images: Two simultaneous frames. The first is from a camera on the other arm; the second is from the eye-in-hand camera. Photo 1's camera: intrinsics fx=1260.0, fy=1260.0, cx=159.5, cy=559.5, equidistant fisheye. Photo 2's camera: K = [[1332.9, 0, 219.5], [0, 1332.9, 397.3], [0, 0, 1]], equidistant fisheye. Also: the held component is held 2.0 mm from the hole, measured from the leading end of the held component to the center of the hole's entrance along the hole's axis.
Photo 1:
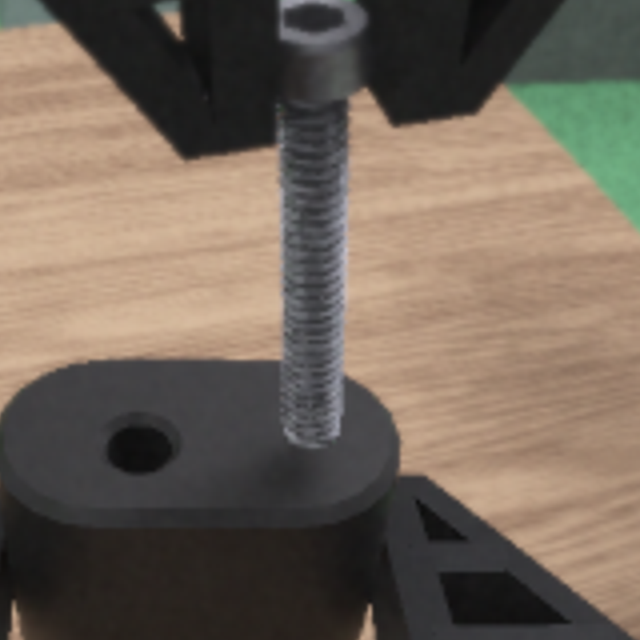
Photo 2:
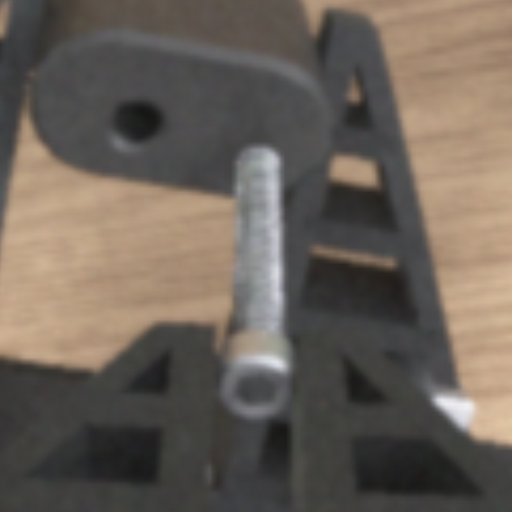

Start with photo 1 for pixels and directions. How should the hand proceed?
Tilt the held component's tail end 5° to the right, pivoting on its tip. Move the held component 11.7 mm to the left. Then slide it straight in.
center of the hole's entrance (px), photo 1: (138, 442)
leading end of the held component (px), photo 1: (311, 429)
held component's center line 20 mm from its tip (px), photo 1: (313, 192)
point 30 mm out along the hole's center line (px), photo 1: (132, 59)
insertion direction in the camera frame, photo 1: [0.00, 0.60, 0.80]
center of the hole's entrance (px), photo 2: (136, 126)
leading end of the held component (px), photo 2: (258, 164)
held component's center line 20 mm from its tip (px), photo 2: (257, 296)
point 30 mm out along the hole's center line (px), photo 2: (137, 333)
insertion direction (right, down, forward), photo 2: [-0.05, -0.68, 0.73]
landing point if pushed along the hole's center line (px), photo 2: (256, 152)
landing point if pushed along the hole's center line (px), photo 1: (309, 449)
